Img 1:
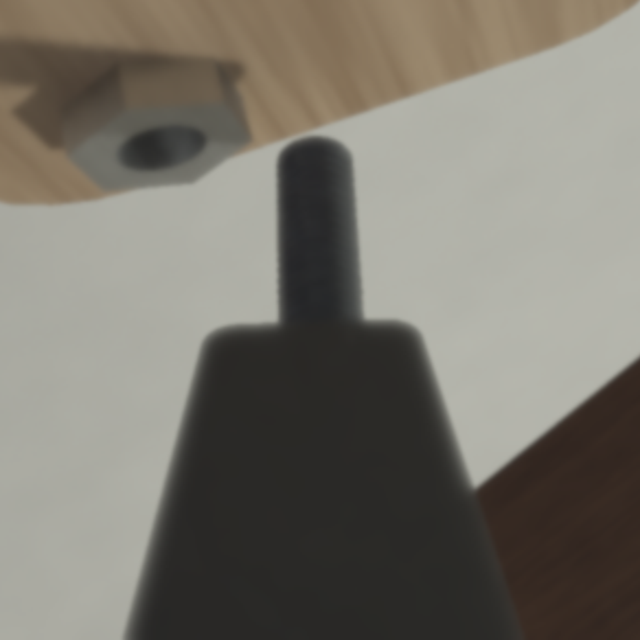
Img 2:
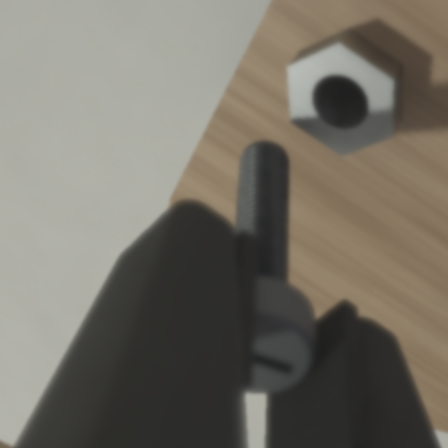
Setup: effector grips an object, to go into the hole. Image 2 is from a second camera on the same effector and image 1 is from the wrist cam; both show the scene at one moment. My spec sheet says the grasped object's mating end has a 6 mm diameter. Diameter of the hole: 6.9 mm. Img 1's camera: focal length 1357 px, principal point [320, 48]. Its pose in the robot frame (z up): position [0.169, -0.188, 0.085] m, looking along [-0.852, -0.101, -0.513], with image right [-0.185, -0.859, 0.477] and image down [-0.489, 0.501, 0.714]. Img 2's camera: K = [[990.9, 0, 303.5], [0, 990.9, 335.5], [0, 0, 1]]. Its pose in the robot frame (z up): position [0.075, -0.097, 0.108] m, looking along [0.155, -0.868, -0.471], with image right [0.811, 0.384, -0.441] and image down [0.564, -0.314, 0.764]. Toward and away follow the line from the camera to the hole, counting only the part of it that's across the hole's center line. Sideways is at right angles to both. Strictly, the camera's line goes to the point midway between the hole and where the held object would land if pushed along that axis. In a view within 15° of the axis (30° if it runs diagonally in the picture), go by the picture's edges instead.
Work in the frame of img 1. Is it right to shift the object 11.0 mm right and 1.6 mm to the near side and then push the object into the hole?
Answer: No. That move goes the wrong way. Tilt the object's tail end 10 degrees right and 17 degrees to the far side, pivoting on its leading end. Move the object 11.0 mm left and 1.6 mm to the near side. Then slide it straight in.

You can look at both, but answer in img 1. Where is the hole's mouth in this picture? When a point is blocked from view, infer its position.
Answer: [161, 148]

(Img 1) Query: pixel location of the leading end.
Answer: [314, 161]

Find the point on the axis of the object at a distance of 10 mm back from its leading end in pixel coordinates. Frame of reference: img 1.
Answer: [318, 265]

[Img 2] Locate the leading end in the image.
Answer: [264, 159]

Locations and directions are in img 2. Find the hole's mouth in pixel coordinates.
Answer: [340, 102]

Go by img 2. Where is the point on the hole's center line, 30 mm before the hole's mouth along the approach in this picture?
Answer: [239, 256]

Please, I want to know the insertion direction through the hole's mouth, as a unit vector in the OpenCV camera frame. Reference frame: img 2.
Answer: [0.34, -0.64, 0.69]

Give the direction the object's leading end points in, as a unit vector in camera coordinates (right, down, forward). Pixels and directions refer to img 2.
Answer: [0.00, -0.71, 0.70]

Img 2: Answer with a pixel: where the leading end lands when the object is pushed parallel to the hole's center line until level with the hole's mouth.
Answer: [274, 146]

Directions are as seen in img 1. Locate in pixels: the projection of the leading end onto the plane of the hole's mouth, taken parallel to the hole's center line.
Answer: [305, 124]
